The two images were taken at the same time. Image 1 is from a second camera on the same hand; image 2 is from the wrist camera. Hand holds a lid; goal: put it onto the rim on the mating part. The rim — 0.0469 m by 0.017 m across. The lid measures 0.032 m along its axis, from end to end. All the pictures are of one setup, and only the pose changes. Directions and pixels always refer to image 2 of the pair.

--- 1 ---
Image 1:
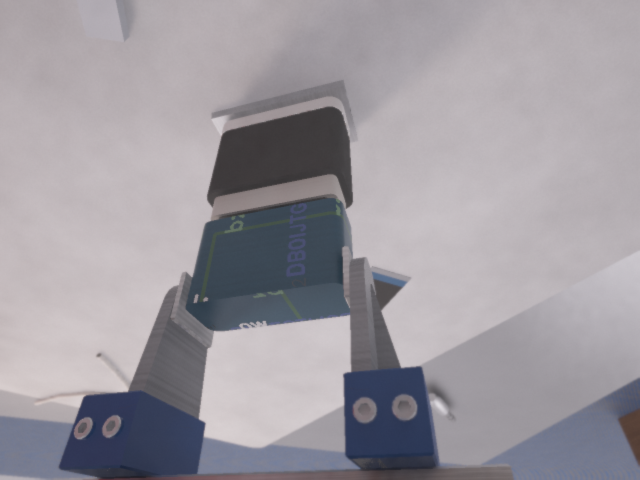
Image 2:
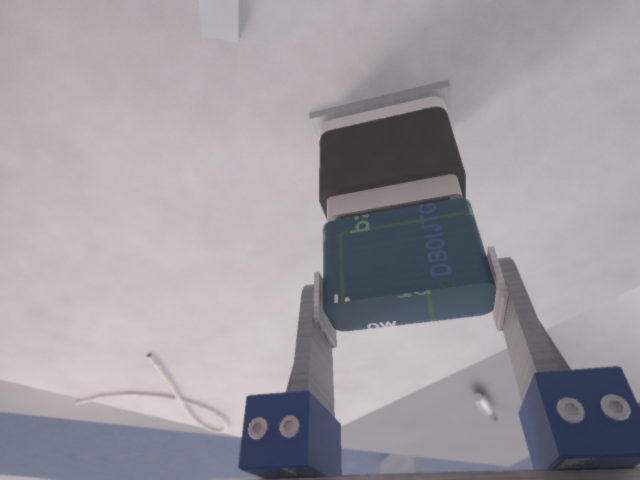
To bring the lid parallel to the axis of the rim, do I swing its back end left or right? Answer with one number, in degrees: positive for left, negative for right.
0
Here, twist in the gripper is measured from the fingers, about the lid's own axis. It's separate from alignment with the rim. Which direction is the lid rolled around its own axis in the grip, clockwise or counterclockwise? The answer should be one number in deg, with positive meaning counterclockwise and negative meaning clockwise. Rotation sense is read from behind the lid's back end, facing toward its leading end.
0
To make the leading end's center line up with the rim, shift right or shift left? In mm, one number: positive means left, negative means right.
0.1
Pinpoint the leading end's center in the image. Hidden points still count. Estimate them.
(396, 227)
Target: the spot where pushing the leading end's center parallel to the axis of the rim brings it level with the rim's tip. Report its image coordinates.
(395, 220)
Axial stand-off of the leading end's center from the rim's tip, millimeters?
3.4 mm

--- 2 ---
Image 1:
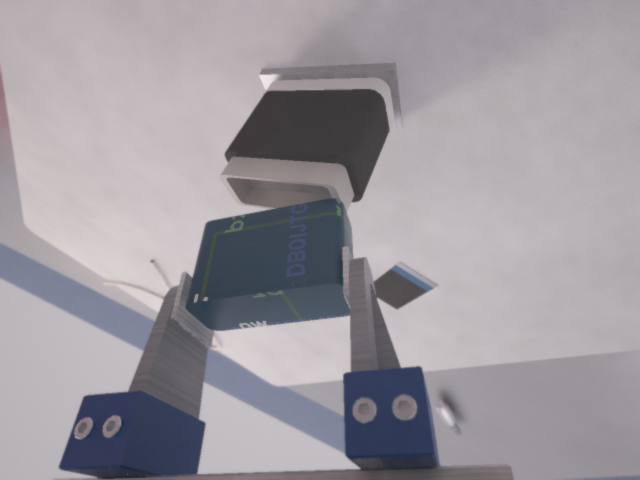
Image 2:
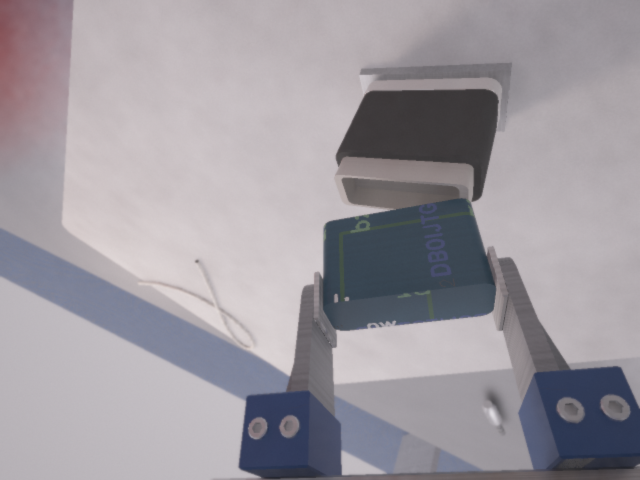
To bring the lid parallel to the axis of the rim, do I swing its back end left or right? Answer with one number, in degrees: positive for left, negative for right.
20
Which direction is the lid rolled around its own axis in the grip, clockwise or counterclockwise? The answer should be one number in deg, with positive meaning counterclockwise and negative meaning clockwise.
0
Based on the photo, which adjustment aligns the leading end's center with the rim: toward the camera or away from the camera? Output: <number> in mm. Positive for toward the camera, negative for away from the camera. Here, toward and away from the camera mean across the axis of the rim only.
5.7
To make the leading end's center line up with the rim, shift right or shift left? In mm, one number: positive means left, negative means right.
2.9
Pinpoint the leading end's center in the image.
(396, 227)
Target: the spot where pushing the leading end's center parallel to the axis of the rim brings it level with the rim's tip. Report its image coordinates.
(403, 207)
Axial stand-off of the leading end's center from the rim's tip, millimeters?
9.2 mm

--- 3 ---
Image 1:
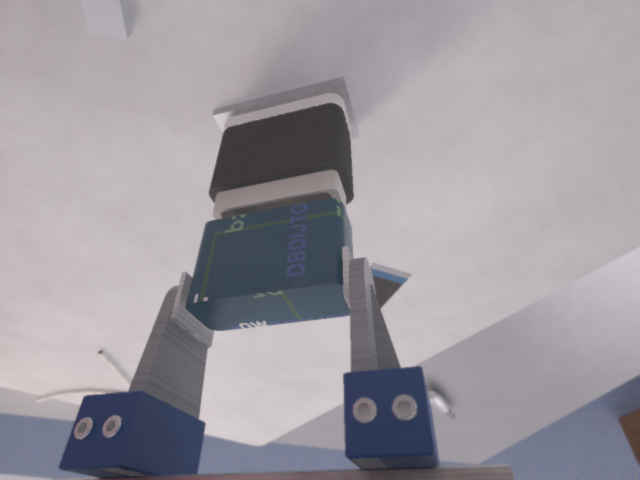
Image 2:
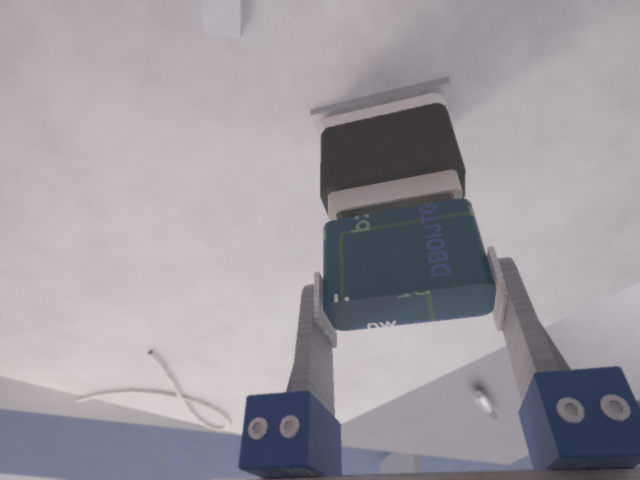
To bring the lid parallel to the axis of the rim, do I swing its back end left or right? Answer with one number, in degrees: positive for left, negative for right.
0
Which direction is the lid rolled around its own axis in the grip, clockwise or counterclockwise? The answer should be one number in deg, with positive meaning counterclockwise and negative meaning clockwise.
0
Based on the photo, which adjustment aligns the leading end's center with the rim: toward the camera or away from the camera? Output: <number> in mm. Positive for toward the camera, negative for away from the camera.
0.0
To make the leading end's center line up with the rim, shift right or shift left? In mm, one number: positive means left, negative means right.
0.0
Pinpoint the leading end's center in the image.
(396, 227)
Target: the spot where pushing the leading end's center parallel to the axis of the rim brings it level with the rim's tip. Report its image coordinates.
(395, 215)
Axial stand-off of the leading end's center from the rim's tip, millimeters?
5.6 mm
